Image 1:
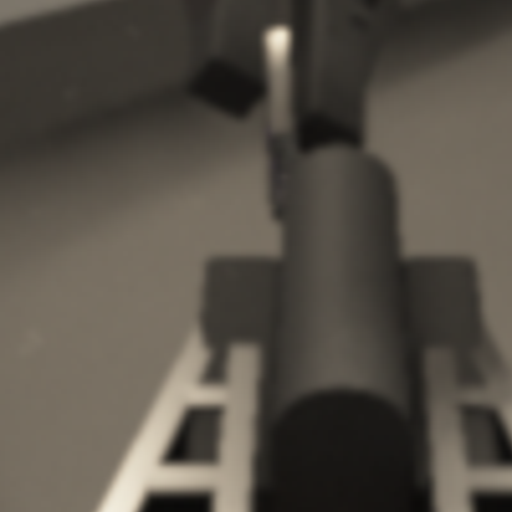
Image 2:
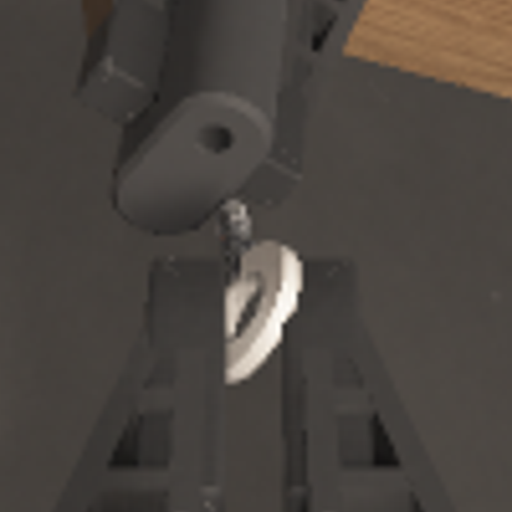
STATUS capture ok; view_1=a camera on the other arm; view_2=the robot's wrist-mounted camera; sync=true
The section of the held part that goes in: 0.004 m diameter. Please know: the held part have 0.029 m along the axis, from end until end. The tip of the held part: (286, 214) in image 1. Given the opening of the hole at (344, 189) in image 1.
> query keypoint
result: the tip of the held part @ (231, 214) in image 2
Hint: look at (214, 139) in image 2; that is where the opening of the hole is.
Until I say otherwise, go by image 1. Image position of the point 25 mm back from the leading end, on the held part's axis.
(278, 75)

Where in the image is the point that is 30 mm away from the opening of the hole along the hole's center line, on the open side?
(343, 65)

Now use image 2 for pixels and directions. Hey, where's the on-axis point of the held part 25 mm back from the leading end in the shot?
(252, 333)

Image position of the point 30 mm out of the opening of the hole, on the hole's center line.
(189, 309)

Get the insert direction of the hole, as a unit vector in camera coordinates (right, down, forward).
[0.07, -0.63, 0.77]

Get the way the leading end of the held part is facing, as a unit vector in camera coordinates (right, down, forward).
[-0.11, -0.51, 0.86]

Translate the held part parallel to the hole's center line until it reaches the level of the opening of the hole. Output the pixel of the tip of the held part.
(233, 195)

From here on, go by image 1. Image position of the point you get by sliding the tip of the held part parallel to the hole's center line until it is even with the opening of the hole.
(285, 231)

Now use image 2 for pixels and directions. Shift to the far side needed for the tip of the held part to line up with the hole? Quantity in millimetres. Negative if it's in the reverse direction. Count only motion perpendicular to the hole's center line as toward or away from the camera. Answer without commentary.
-8.7

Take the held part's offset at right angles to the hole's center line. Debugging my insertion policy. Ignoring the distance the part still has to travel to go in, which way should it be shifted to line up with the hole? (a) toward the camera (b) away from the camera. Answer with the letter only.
a

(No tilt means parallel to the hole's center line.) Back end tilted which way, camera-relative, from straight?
Toward the camera.

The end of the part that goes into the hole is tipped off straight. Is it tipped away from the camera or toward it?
away

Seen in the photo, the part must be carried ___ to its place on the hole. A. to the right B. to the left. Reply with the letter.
B

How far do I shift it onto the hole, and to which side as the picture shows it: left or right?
3.4 mm to the left
